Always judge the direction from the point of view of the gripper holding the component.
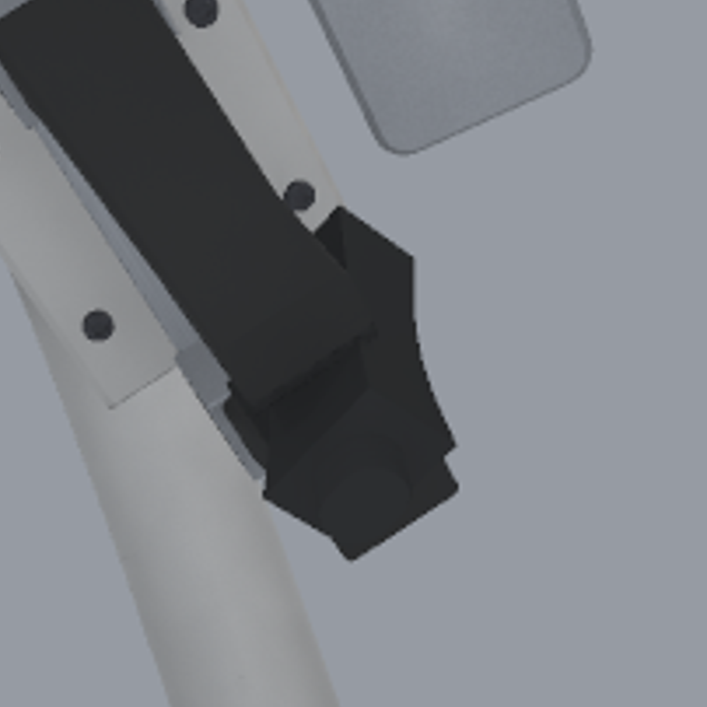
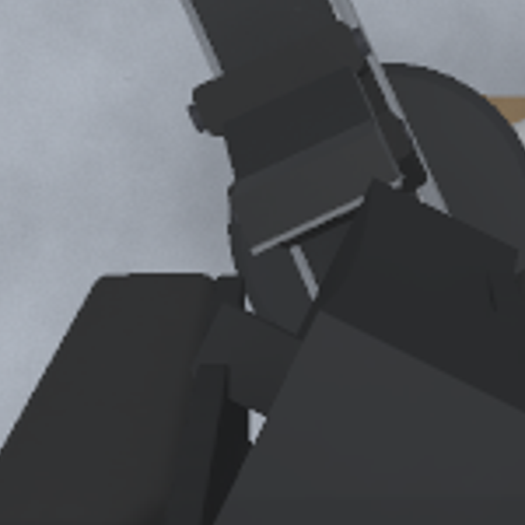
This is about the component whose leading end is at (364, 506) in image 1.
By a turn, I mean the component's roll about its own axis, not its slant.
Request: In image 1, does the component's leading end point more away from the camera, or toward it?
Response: toward
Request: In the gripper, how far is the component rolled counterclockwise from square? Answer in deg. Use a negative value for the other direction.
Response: -27
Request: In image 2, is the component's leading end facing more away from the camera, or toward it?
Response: away
